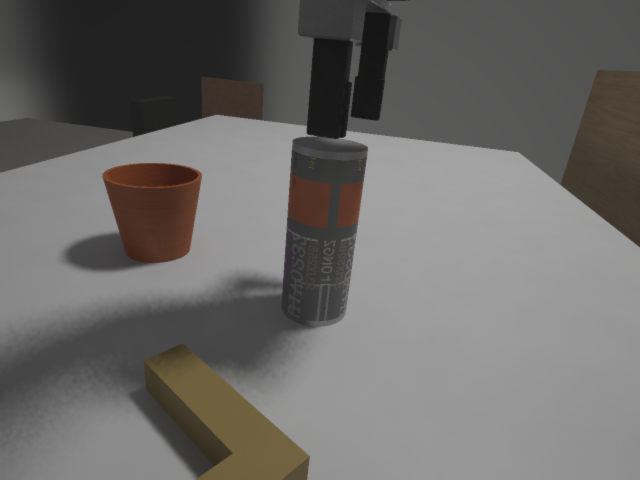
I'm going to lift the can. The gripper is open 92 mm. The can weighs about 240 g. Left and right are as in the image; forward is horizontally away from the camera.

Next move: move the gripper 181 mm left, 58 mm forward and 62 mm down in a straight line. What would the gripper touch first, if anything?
Nothing
